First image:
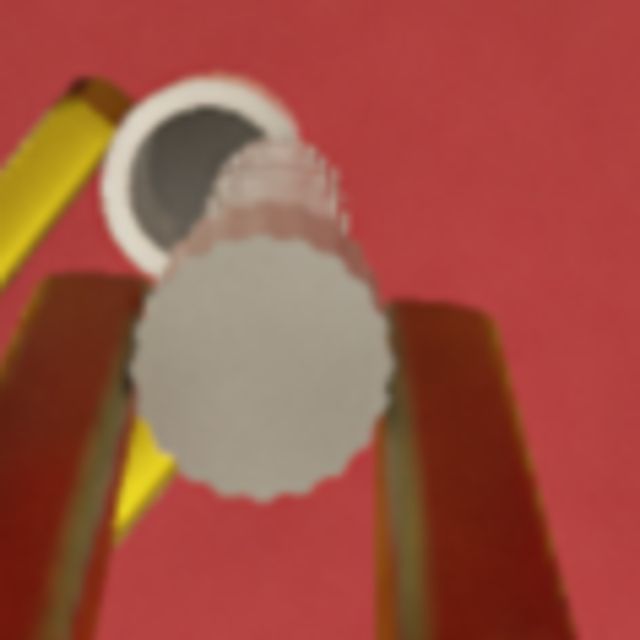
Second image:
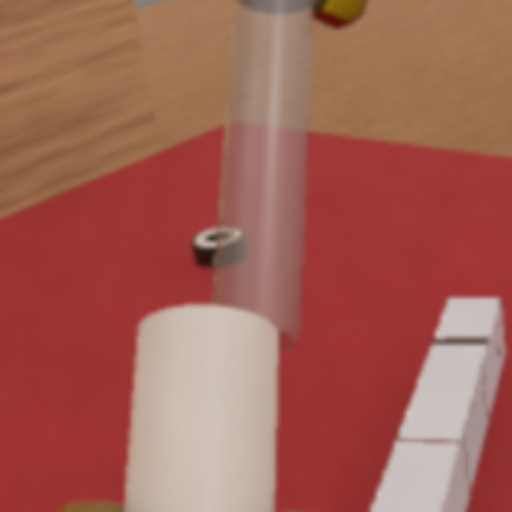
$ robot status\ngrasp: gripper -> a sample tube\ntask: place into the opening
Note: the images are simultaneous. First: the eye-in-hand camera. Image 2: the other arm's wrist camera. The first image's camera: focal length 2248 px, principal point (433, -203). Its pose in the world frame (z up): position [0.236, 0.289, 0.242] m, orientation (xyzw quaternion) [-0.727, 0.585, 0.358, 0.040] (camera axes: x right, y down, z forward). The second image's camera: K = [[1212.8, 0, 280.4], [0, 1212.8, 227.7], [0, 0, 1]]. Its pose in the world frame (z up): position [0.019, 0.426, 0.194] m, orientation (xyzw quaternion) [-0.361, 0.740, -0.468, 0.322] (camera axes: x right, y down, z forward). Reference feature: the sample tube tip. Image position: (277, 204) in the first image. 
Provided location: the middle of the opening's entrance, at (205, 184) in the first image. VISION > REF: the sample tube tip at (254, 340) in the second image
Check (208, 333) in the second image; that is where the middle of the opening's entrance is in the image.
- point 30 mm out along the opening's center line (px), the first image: (189, 216)
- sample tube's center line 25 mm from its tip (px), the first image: (273, 253)
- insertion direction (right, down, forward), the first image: [-0.07, 0.10, 0.99]
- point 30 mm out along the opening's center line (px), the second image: (220, 103)
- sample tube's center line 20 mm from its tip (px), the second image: (263, 181)
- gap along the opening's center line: 0.3 mm
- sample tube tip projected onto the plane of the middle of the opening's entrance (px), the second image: (254, 343)
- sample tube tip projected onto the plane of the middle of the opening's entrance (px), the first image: (277, 204)
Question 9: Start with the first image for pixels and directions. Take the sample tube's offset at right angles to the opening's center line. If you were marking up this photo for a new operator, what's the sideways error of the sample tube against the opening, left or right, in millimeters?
Right, 5.4 mm
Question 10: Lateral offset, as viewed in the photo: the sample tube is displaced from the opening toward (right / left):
Right
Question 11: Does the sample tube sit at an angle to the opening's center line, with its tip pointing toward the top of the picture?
yes
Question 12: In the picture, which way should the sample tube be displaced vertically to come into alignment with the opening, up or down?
Up
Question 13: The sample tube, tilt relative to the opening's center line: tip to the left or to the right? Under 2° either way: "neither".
neither
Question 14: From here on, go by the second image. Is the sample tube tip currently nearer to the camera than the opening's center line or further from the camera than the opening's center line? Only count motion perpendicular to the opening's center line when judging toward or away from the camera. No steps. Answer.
further
